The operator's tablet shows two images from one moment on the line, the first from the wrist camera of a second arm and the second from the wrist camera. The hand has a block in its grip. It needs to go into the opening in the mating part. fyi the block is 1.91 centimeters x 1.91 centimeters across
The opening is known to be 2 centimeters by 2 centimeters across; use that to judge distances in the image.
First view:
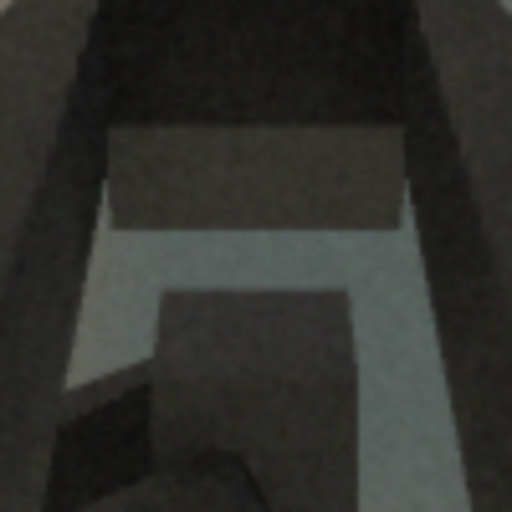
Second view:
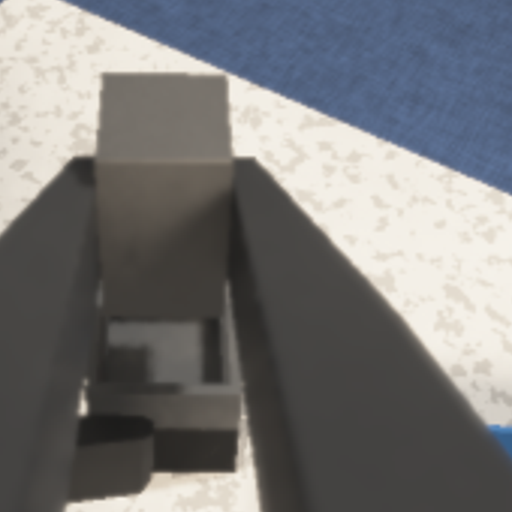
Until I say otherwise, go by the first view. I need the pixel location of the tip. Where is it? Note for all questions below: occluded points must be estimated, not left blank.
x=254, y=331
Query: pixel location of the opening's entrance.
x=256, y=177
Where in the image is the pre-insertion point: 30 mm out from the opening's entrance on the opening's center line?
x=256, y=468
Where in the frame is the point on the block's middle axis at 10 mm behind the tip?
x=254, y=427
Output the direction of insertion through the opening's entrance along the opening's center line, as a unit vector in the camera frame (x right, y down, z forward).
[0.00, -0.99, -0.16]
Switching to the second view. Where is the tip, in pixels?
x=163, y=270
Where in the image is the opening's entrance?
x=163, y=329
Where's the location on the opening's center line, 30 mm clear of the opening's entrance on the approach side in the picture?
x=164, y=209
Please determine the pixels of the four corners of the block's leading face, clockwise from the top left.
x=108, y=226, x=219, y=227, x=224, y=318, x=103, y=317
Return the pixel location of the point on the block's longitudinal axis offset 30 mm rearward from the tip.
x=164, y=136
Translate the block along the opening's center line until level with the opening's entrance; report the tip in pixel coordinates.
x=163, y=330
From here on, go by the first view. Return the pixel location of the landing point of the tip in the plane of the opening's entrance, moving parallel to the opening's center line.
x=254, y=177
